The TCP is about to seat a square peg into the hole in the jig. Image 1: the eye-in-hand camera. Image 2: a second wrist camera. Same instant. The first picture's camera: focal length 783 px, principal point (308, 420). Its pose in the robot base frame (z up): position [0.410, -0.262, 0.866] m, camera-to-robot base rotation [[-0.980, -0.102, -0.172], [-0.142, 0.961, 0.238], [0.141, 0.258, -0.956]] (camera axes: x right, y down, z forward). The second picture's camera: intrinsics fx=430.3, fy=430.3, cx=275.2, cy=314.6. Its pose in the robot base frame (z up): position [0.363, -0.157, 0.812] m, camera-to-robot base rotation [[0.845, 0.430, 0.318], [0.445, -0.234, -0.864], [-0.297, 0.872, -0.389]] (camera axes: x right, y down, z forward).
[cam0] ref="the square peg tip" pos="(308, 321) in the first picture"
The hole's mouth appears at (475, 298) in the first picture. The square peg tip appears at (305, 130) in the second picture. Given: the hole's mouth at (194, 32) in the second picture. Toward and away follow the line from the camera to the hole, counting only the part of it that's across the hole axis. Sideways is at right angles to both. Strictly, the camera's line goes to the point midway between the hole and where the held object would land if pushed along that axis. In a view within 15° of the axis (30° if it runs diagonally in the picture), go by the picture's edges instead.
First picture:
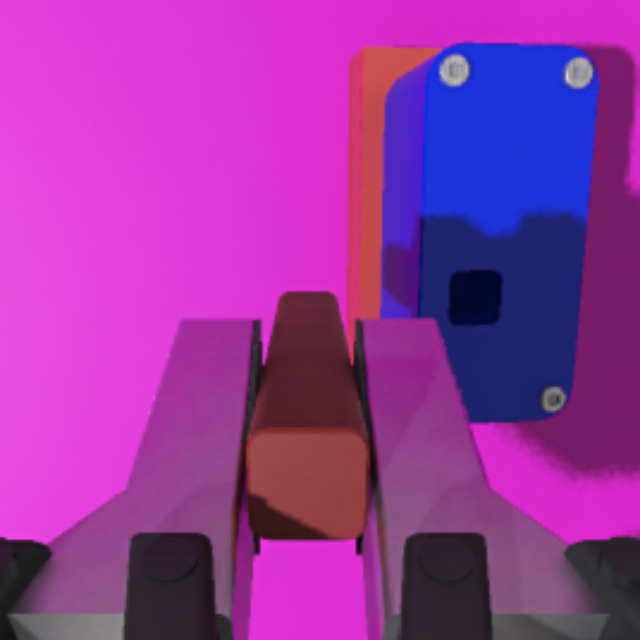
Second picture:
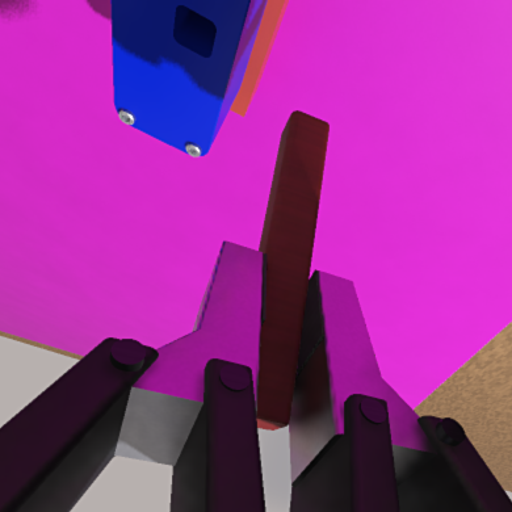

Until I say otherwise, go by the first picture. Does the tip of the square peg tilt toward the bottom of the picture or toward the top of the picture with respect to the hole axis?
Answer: up
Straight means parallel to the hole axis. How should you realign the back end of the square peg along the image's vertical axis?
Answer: Tilt it up
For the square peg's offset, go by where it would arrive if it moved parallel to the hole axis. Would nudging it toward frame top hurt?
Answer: No
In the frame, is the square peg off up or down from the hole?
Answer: down
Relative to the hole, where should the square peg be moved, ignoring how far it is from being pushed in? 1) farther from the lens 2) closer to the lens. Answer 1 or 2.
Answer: 1
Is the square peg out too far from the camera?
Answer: No
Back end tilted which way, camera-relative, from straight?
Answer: Toward the camera.
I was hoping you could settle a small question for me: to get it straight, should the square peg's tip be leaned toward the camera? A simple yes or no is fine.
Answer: Yes
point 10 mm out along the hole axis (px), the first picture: (492, 303)
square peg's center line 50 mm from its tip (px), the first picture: (308, 393)
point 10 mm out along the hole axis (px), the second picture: (180, 55)
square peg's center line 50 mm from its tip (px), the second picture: (278, 288)
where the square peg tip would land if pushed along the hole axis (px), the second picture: (318, 94)
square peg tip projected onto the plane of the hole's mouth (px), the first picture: (297, 311)
